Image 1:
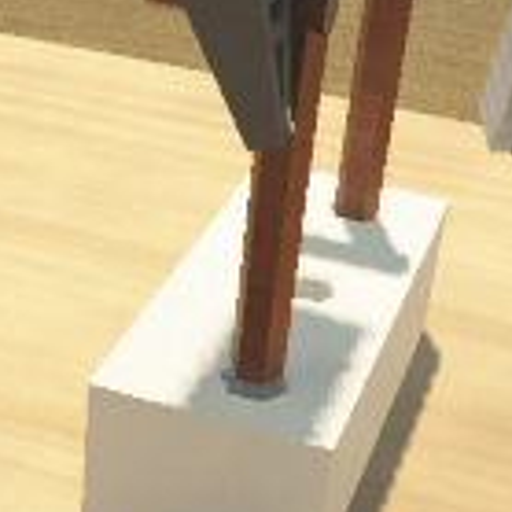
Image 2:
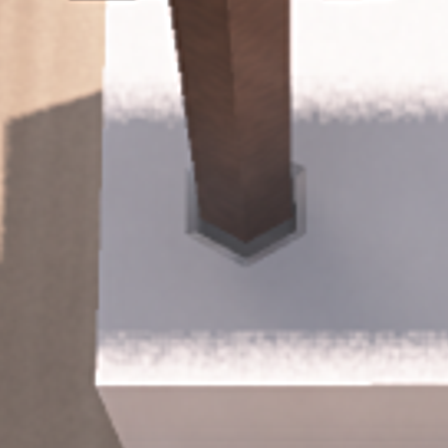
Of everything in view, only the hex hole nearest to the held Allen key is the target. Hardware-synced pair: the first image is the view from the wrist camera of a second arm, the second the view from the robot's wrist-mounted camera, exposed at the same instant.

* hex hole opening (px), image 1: x=254, y=381
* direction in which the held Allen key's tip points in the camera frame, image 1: [-0.03, 0.86, 0.51]
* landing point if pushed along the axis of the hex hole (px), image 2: x=246, y=201
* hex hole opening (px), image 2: x=245, y=201
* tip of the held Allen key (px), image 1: x=255, y=372
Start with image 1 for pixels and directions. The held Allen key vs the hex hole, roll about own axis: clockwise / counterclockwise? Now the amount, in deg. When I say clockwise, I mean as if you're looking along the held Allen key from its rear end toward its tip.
0°
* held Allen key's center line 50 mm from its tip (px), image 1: x=298, y=22
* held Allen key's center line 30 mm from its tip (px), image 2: x=234, y=23
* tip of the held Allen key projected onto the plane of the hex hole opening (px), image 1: x=254, y=381
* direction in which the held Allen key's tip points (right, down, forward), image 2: [0.03, 0.34, 0.94]
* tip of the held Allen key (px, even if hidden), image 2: x=246, y=195
